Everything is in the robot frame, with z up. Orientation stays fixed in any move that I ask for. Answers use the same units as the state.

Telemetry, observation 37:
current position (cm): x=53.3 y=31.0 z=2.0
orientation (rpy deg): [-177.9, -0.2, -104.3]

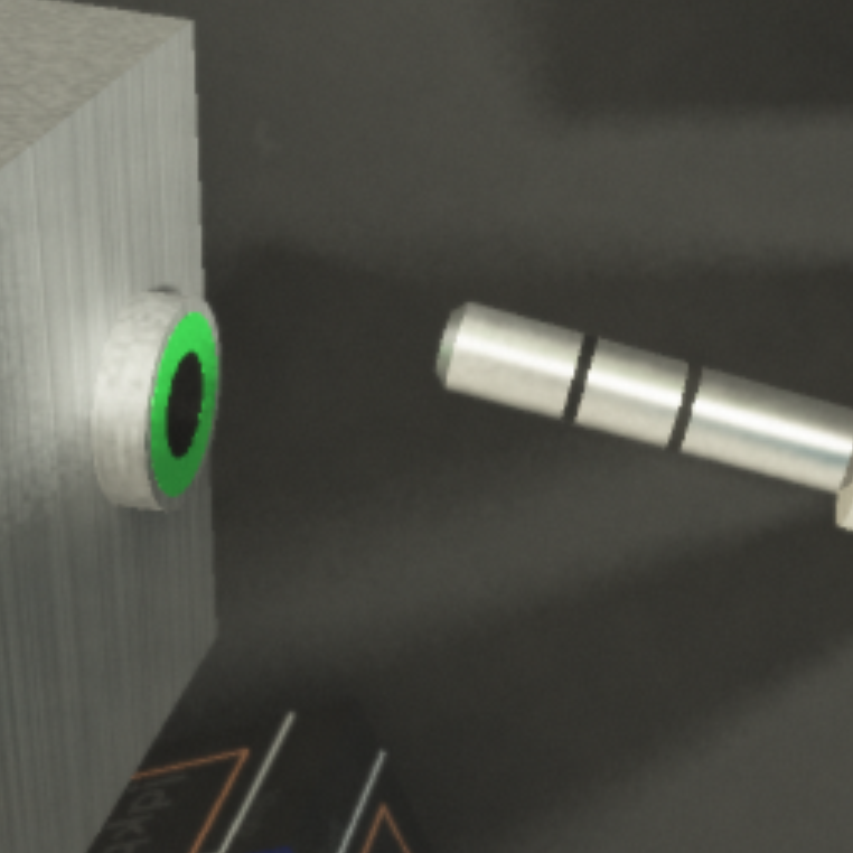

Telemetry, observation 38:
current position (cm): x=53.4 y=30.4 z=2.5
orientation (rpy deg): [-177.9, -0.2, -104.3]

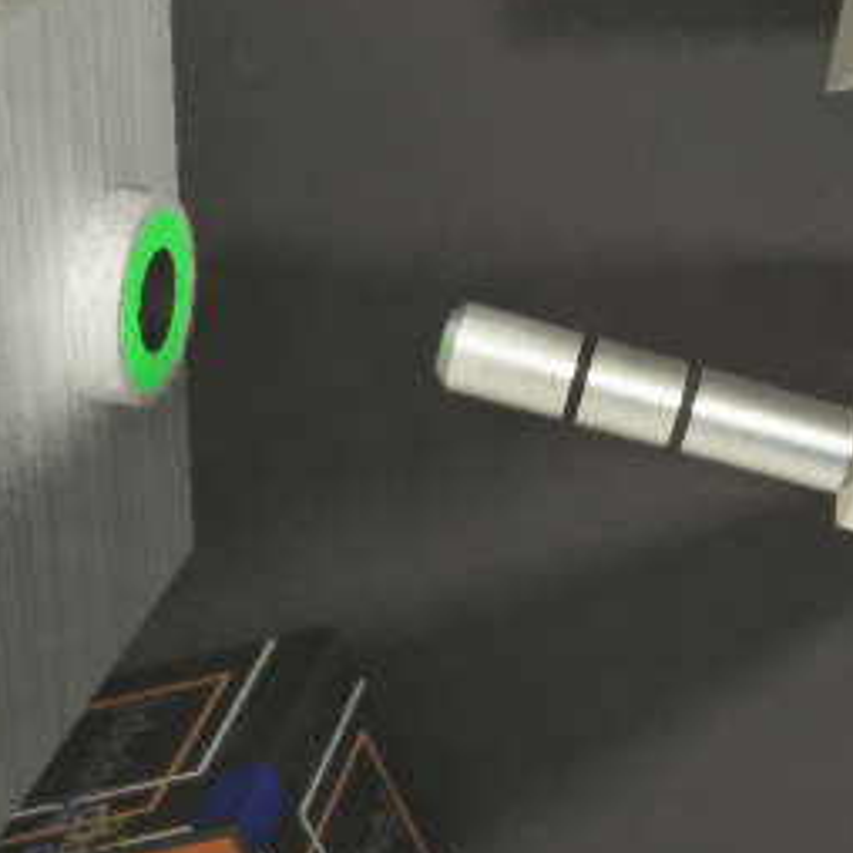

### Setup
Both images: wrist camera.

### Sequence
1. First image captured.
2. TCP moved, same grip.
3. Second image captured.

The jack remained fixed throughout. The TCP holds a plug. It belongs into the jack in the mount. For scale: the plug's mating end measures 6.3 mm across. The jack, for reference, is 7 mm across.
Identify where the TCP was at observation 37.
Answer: x=53.3 y=31.0 z=2.0
